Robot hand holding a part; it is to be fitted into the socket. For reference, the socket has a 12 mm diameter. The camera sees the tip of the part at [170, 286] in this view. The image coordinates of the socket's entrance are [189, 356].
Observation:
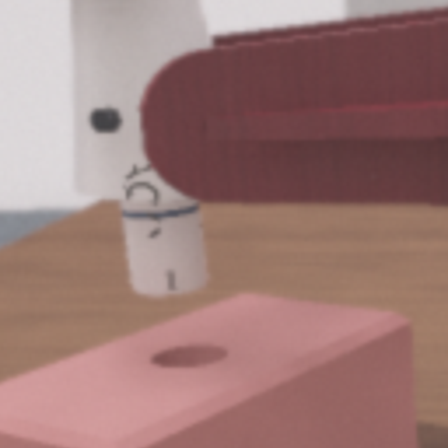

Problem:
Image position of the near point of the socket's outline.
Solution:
[191, 367]
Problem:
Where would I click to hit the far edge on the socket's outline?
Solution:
[188, 345]
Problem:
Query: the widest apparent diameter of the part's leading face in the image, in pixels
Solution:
72 px
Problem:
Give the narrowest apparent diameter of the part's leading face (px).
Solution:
16 px
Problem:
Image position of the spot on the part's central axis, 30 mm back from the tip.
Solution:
[144, 76]
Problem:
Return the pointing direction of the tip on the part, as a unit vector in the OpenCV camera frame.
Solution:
[0.05, 0.92, 0.38]
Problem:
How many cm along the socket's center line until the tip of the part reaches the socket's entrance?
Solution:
1.19 cm
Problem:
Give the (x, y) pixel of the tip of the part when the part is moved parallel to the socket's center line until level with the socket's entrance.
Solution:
[180, 361]
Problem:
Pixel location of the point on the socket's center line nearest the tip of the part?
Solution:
[180, 281]
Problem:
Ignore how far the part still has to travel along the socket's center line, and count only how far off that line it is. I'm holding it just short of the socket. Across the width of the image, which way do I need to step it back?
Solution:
To the right.
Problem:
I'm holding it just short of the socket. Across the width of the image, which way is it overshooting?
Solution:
To the left.
